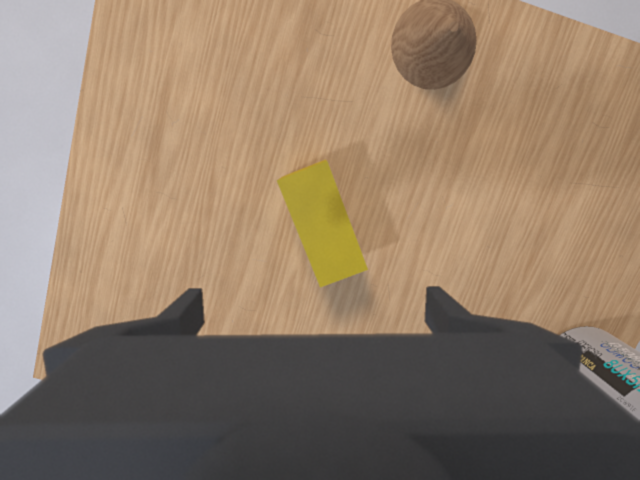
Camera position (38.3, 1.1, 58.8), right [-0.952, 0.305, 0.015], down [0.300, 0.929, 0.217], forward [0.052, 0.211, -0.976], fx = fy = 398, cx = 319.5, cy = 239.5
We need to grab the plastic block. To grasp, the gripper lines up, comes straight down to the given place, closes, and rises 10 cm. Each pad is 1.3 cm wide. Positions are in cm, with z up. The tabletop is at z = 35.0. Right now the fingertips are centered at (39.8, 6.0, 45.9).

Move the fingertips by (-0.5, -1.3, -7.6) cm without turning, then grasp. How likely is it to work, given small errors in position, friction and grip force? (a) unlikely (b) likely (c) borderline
c
